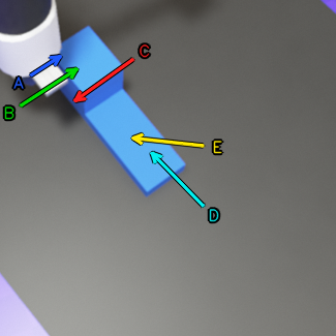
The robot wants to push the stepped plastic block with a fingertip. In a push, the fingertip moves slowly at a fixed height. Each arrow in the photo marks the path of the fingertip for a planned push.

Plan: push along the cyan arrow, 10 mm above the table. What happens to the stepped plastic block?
It slides along with almost no turn.
